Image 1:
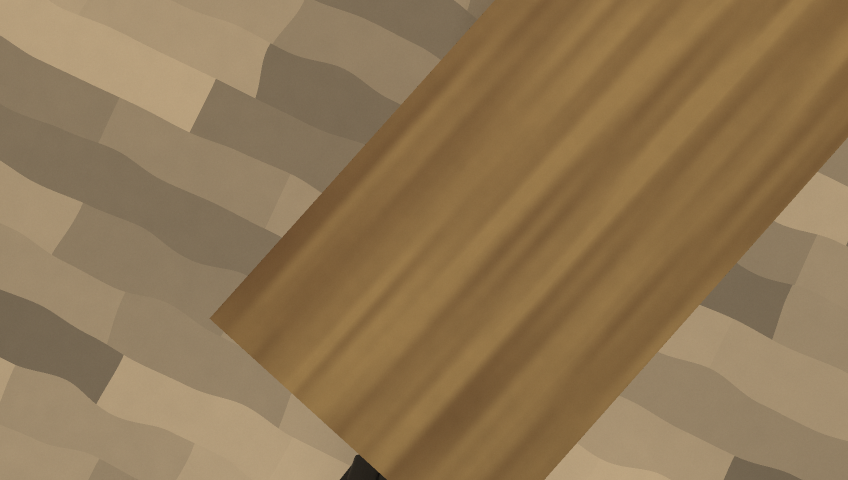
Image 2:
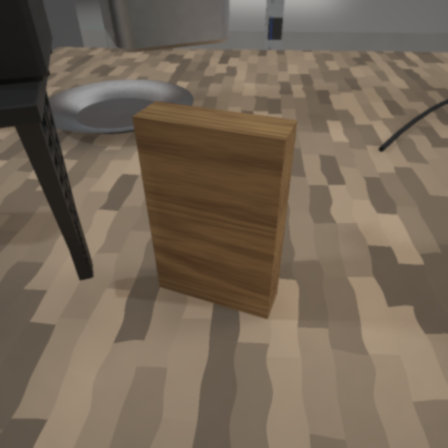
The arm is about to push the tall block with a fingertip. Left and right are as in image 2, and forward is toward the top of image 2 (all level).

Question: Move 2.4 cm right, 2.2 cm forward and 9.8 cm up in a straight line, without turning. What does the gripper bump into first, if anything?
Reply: Nothing
